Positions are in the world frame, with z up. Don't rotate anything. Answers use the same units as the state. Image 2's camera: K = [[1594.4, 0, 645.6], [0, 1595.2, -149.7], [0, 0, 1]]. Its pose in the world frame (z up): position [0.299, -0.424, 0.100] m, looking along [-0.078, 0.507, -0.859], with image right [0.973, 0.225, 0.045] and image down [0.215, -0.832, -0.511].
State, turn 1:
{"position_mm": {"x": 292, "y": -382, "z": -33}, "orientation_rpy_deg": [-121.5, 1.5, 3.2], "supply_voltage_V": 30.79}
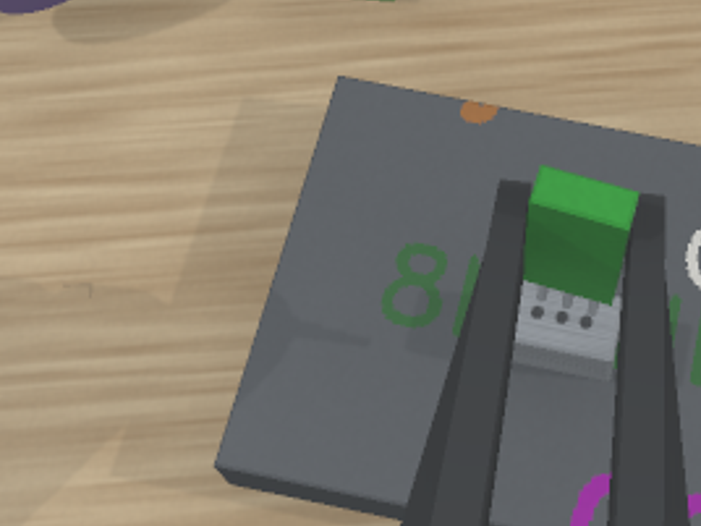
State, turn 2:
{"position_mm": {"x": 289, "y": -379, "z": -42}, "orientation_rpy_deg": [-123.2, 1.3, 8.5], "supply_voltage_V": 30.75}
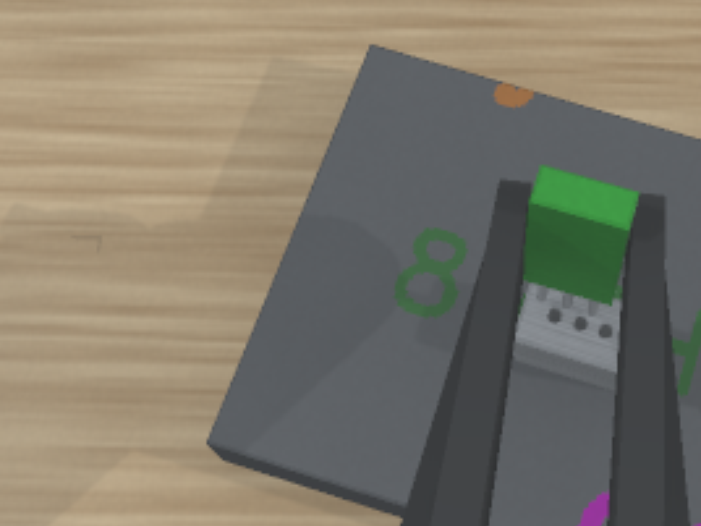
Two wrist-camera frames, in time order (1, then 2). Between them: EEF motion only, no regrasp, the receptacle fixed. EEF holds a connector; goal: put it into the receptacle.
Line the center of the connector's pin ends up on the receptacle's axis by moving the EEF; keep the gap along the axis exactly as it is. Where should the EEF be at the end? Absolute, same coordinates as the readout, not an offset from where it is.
{"x": 291, "y": -380, "z": -42}
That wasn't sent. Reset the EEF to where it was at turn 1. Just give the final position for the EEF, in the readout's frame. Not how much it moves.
{"x": 292, "y": -382, "z": -33}
